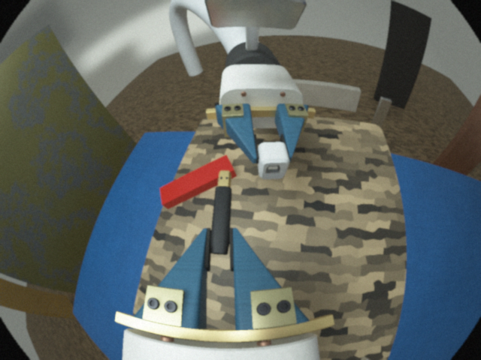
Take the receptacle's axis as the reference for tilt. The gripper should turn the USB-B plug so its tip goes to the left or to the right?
So the tip goes to the left.
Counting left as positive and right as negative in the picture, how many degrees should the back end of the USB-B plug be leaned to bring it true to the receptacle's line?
-4°
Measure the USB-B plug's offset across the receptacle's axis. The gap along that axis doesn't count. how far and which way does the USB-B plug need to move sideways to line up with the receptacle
31.9 mm right
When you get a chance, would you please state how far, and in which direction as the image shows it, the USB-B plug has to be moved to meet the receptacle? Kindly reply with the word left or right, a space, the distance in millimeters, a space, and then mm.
right 31.9 mm
